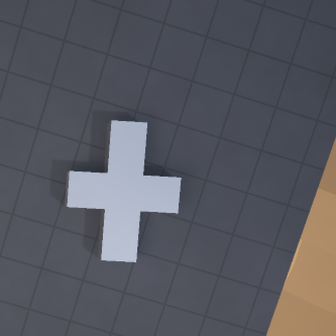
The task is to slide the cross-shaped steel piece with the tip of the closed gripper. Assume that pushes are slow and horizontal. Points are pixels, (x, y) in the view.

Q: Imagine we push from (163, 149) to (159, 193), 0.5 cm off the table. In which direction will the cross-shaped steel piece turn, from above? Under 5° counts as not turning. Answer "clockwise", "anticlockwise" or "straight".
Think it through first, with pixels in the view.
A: In the view, it goes mostly down.
The center of mass is at (121, 192).
The push's line passes right of the center of mass.
Pushing down, right of the center of mass, turns it clockwise.
Answer: clockwise
